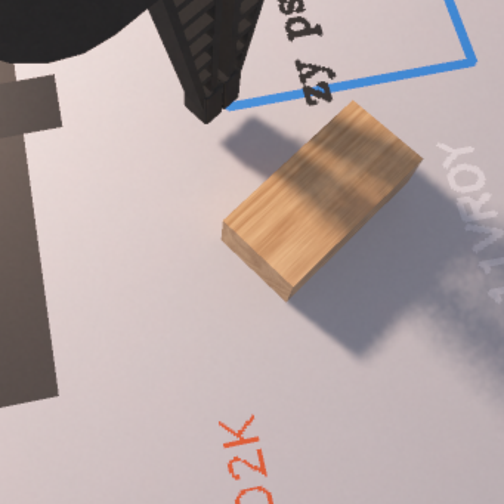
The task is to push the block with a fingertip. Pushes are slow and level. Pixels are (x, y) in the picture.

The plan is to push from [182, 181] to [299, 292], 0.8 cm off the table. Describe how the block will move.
It slides, and turns counterclockwise by about 50° (seen from above).
